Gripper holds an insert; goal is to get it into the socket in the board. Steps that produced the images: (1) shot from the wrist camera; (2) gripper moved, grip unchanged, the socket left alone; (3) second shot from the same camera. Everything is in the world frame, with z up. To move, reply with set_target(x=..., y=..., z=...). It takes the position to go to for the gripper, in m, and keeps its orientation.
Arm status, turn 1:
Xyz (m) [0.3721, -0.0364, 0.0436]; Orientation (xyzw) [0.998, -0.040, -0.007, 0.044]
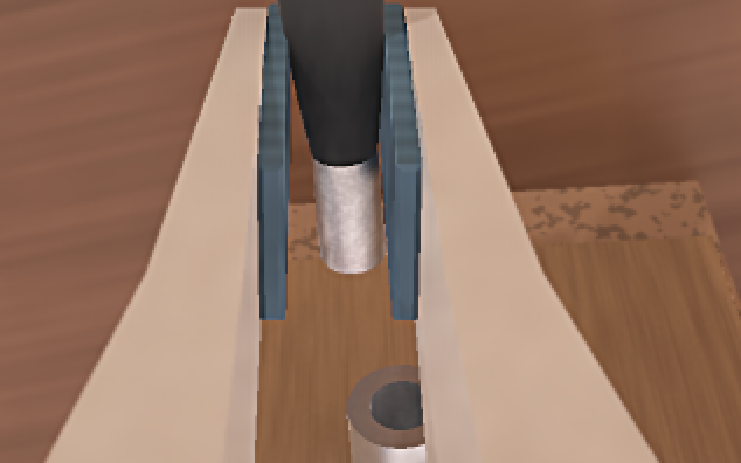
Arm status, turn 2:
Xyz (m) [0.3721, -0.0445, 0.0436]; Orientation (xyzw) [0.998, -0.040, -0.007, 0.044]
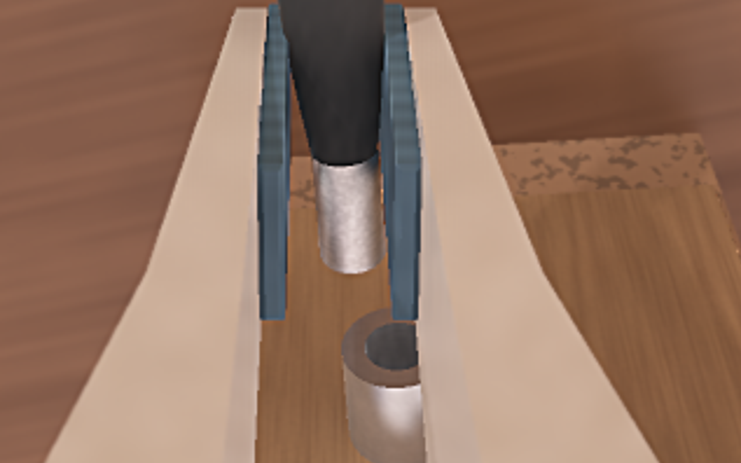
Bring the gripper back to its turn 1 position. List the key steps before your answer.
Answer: Now at [0.3721, -0.0445, 0.0436]
Move by [0.0000, 0.0081, 0.0000]
x: 0.3721 + 0.0000 = 0.3721
y: -0.0445 + 0.0081 = -0.0364
z: 0.0436 + 0.0000 = 0.0436
=> set_target(x=0.3721, y=-0.0364, z=0.0436)
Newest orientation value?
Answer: [0.998, -0.040, -0.007, 0.044]
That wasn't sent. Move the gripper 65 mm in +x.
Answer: set_target(x=0.4371, y=-0.0445, z=0.0436)
